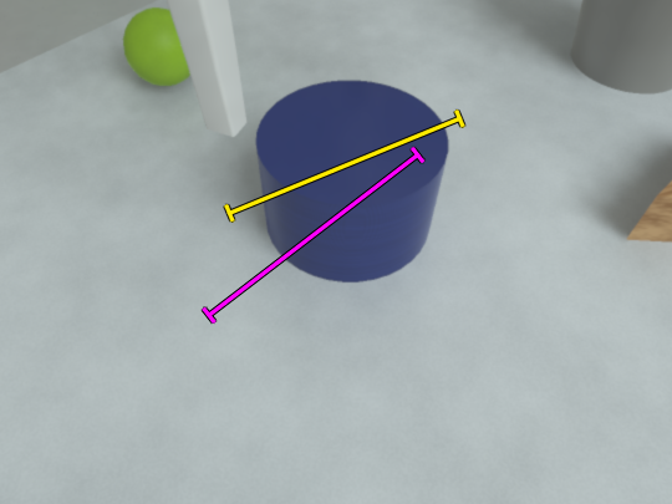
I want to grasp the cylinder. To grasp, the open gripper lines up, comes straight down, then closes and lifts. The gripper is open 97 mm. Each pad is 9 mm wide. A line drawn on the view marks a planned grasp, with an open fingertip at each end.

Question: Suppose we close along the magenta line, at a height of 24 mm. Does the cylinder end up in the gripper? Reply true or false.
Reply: false
